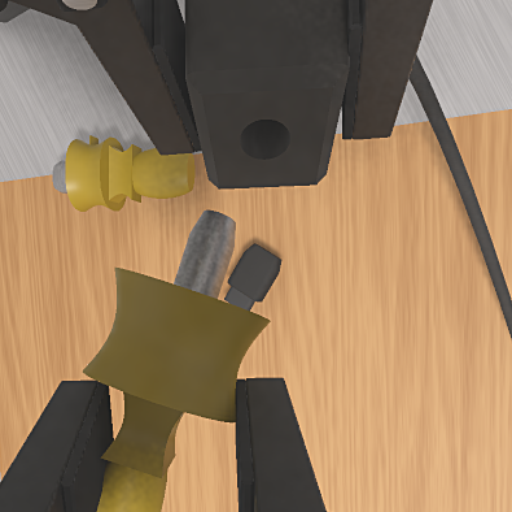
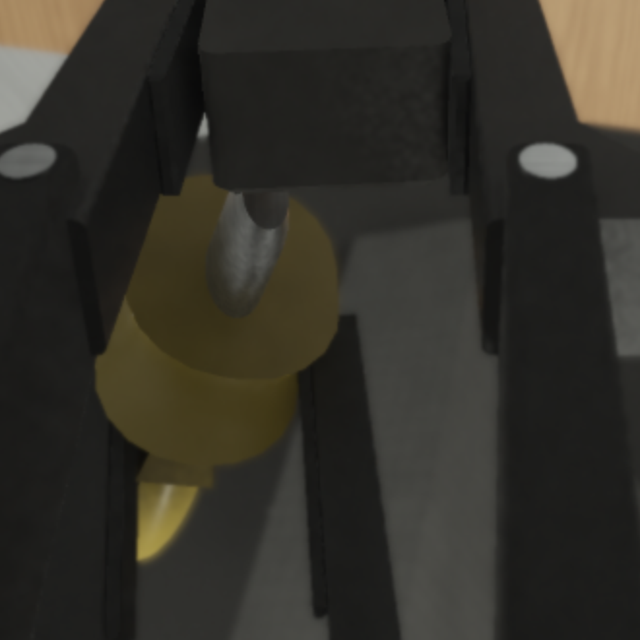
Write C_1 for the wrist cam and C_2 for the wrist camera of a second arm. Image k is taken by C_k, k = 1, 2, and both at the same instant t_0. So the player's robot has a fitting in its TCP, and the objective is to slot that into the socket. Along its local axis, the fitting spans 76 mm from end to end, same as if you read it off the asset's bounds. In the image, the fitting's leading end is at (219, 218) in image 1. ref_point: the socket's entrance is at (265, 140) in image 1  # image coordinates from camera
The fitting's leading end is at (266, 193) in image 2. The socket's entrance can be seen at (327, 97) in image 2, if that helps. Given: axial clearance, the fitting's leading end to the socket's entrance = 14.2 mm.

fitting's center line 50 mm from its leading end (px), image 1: (136, 472)
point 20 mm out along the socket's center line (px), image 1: (266, 248)
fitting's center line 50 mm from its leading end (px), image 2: (175, 416)
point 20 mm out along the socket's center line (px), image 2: (332, 222)
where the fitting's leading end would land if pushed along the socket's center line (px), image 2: (259, 102)
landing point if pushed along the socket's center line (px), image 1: (218, 141)

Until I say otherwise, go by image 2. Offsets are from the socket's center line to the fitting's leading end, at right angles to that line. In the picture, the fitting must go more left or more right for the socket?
More right

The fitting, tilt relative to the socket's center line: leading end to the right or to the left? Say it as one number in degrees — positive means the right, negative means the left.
20

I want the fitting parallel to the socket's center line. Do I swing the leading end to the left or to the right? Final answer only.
left

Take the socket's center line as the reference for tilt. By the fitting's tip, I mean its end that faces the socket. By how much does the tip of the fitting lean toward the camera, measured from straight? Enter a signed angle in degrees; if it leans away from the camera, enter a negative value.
8°

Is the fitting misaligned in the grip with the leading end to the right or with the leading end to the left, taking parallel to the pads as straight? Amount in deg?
right, 19 deg

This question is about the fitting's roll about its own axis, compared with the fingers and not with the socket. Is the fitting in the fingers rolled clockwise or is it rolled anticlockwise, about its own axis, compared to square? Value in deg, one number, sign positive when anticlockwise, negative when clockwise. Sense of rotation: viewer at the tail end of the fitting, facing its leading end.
1
